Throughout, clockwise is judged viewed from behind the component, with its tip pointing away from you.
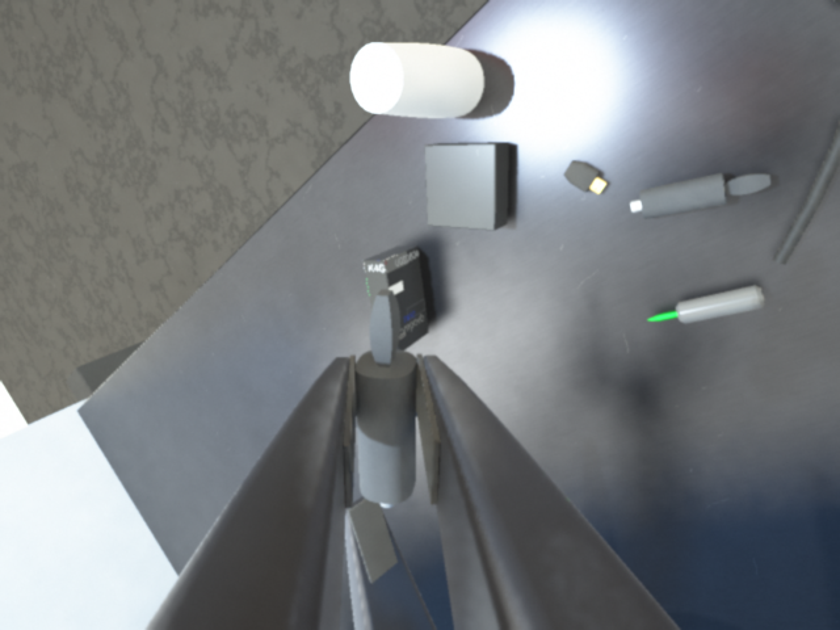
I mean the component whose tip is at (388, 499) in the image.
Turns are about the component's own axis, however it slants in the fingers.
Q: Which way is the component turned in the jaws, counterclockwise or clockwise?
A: Clockwise
